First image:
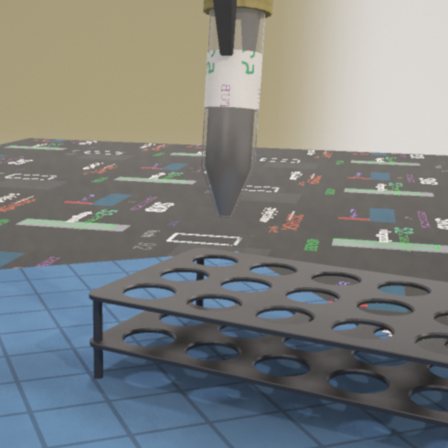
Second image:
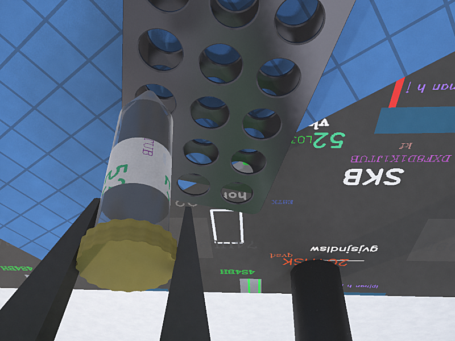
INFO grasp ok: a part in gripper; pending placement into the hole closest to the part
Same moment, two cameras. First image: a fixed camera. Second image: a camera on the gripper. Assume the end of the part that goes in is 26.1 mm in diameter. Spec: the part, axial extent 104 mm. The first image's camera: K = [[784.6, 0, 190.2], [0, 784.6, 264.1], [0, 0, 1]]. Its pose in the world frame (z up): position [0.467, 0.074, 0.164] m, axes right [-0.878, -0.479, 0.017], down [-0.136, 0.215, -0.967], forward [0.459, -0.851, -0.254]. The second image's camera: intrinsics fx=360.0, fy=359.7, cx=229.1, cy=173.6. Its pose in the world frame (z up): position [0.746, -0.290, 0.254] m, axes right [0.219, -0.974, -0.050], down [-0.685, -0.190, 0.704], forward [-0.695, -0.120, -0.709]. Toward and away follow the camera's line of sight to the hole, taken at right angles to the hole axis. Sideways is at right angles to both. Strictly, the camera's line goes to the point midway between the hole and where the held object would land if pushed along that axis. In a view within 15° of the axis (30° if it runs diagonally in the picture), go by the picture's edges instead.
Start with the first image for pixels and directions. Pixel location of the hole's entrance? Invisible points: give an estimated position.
[213, 302]

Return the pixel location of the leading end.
[224, 216]

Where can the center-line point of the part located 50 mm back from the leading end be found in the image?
[231, 112]

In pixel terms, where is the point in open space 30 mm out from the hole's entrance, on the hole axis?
[215, 243]

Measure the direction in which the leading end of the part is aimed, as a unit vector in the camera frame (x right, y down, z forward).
[-0.06, 0.99, 0.12]

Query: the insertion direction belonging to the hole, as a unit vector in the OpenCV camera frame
[-0.02, 0.97, 0.25]

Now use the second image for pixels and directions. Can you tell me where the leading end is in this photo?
[149, 95]

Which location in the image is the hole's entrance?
[160, 51]

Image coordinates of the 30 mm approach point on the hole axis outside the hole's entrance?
[150, 76]

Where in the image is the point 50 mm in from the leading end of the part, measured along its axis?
[141, 158]

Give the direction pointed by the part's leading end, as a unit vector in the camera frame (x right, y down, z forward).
[-0.09, -0.70, 0.70]

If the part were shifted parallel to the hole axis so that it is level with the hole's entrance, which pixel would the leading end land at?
[164, 57]

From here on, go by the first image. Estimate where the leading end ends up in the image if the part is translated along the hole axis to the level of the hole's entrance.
[222, 301]

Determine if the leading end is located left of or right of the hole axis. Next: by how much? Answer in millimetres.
right, 4.2 mm

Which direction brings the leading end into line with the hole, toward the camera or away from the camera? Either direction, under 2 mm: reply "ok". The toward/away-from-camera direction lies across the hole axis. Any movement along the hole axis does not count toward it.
ok

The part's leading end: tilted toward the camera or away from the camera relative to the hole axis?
toward

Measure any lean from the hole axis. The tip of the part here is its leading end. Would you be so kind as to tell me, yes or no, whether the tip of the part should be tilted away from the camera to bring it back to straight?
Yes

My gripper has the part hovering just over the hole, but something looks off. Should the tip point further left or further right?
Further right.

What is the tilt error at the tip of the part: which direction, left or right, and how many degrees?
Left, 2°

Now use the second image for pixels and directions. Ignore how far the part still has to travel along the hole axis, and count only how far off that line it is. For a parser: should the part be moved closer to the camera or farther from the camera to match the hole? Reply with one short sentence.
It should be moved closer to the camera.

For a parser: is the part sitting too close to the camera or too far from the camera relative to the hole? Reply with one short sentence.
It is too far from the camera.
